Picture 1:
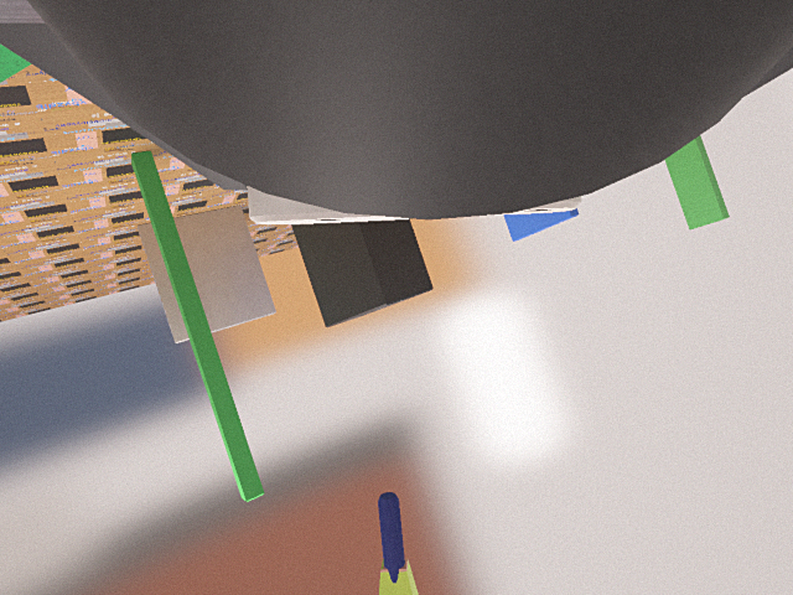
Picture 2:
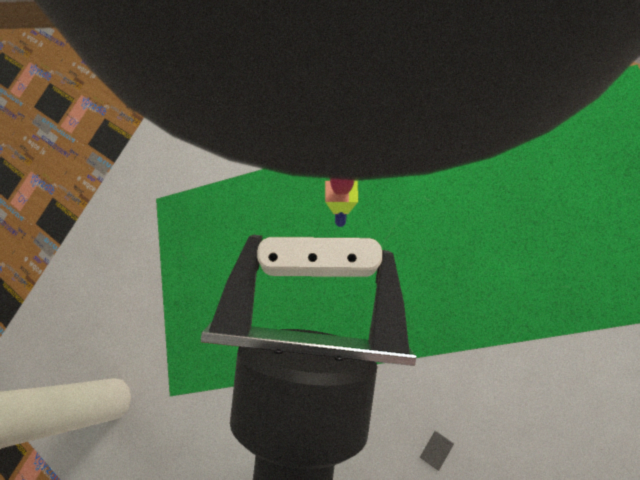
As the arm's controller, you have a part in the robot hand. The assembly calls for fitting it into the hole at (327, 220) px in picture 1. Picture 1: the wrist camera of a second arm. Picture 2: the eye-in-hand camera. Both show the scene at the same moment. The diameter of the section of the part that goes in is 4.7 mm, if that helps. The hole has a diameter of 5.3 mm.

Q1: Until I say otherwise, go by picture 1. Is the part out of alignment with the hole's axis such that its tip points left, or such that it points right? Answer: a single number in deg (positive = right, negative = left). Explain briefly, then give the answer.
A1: Tip at (387, 495)
20 mm back along its center line: (396, 582)
If it were straight, that would be at (391, 582)
The difference has a component of 4.6 px right
At about 4.53 px/mm, that's 4.6 / 4.53 = 1.0 mm
Its back end leans asin(1.0 / 20) = 3° that way, so its tip points left
So: -3

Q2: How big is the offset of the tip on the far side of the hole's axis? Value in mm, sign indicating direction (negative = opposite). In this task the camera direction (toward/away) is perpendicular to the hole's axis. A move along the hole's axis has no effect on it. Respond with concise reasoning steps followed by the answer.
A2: Picture 1: tip at (387, 495), hole at (327, 220)
Picture 2: tip at (340, 222), hole at (351, 257)
Let g be the gap along the axis, d the offset away from picture 1's camera, and s the offset to the right in picture 1
s ≈ 10.0 mm
In picture 1 it looks 59.7 mm out along the axis: 1.0 g + 0.06 d = 59.7
In picture 2 it looks 12.2 mm out along the axis: 0.27 g + 0.95 d - 0.16 s = 12.2
Solving: g = 59.8 mm, d = -2.5 mm
So: -2.5

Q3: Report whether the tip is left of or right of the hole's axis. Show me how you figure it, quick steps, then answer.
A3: Tip at (387, 495), hole at (327, 220)
Gap along the axis ≈ 60.0 mm
Pushed straight in, it lands at (375, 217)
Its miss has a component of 48.2 px right
Scale that way ≈ 4.8 px/mm
Offset = 48.2 / 4.8 = 10.0 mm
So: Right
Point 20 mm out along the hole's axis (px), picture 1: (332, 314)
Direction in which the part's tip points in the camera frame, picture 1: [-0.09, -0.99, -0.08]
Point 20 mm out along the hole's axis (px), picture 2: (355, 247)
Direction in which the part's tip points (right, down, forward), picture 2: [0.03, 0.29, 0.96]
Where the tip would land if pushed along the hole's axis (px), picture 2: (333, 258)
